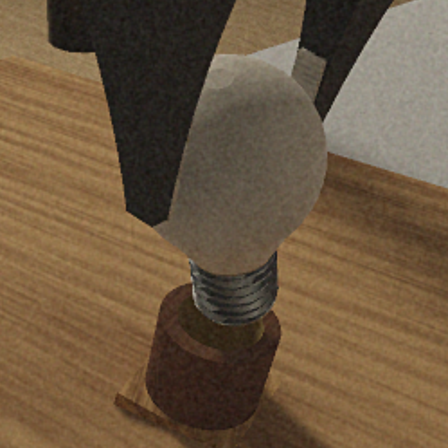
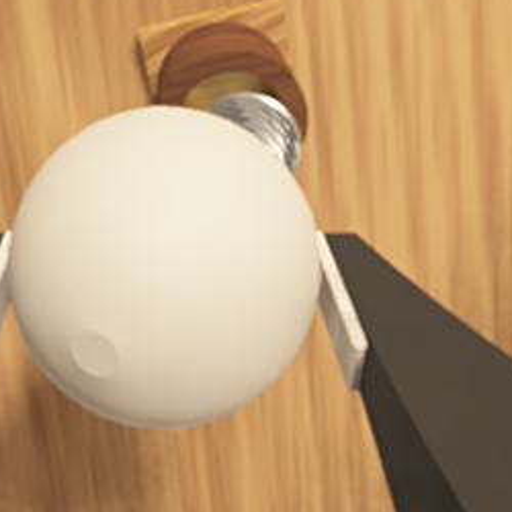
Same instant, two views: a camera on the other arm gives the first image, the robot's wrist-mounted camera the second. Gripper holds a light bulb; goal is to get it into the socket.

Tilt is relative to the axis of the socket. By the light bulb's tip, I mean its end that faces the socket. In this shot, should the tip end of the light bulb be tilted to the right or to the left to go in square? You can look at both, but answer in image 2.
It should be tilted to the left.

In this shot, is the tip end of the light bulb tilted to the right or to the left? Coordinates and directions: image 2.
It's tilted to the right.

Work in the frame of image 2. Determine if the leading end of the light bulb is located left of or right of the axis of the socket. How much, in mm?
Right, 3 mm

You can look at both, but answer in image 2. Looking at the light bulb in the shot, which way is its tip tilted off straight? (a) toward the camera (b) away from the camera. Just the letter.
b

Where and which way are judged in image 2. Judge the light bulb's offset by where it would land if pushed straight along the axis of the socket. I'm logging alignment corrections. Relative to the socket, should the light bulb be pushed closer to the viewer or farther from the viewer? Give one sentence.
It should be pushed closer to the viewer.
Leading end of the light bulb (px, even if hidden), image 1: (235, 294)
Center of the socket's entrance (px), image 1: (220, 320)
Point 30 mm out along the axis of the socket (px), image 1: (242, 241)
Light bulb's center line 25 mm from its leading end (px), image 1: (231, 240)
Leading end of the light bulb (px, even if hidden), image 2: (250, 141)
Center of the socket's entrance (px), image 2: (232, 123)
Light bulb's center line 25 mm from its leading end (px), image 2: (219, 183)
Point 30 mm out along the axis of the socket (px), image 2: (245, 178)
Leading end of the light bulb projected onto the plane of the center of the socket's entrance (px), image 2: (245, 126)
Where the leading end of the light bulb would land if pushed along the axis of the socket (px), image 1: (229, 317)

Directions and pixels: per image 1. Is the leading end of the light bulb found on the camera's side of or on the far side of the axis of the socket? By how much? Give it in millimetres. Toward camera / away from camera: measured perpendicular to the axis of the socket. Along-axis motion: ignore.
Far side, 3 mm

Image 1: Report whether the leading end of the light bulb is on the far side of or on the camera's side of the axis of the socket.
Far side
